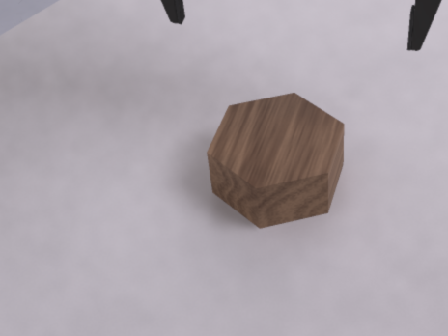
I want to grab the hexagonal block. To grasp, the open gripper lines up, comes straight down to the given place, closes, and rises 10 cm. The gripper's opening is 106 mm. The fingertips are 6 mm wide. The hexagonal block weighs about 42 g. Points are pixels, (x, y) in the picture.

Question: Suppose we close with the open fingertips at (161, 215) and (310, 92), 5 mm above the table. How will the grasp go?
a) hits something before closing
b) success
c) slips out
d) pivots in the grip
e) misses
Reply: c
